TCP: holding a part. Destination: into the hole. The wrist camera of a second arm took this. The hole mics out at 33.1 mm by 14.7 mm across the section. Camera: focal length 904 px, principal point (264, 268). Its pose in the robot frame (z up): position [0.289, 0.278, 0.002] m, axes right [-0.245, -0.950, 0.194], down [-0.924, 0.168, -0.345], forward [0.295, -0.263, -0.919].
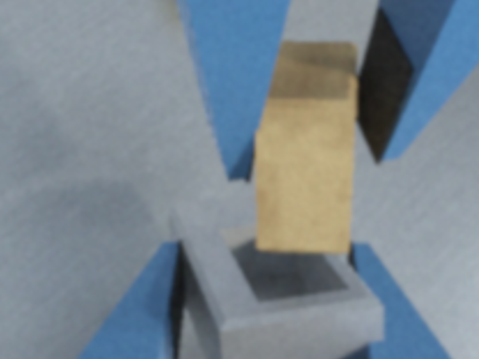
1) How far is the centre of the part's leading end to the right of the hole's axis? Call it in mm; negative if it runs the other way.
+5.4
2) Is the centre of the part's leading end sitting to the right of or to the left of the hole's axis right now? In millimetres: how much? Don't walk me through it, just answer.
right, 5.4 mm
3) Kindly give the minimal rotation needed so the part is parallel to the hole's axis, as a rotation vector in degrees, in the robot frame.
[-1, 6, 1]
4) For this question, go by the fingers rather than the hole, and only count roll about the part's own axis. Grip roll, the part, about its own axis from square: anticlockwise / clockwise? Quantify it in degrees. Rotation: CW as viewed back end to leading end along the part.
clockwise, 24°
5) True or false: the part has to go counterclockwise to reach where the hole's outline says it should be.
True.
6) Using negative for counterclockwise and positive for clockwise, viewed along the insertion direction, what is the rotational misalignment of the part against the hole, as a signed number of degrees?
+19°
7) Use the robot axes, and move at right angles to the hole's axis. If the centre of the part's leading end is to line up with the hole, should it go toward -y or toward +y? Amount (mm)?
+y, 4.2 mm
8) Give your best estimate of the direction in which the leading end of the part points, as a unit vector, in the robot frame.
[-0.67, 0.01, -0.74]
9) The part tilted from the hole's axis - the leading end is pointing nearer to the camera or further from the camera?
further
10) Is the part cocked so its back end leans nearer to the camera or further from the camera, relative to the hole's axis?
nearer
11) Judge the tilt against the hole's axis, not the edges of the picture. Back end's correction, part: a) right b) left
b
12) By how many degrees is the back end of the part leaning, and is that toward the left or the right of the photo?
3°, toward the right.
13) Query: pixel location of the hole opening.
(278, 256)
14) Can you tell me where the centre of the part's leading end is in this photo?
(309, 209)
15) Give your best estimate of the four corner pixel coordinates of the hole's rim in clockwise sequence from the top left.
(217, 229), (294, 219), (350, 289), (258, 302)
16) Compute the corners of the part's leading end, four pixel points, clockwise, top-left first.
(281, 172), (347, 174), (342, 254), (263, 251)
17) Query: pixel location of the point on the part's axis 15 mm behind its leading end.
(310, 121)
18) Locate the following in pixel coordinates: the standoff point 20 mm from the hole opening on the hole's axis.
(272, 141)
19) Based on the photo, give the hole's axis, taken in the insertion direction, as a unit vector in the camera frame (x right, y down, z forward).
[0.05, 0.92, 0.40]
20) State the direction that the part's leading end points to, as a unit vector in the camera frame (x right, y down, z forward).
[0.01, 0.88, 0.48]
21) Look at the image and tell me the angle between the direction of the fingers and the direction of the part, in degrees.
27°
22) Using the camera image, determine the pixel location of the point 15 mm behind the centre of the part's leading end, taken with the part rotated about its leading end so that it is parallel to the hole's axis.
(306, 118)
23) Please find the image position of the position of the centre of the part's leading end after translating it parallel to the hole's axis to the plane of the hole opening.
(311, 262)
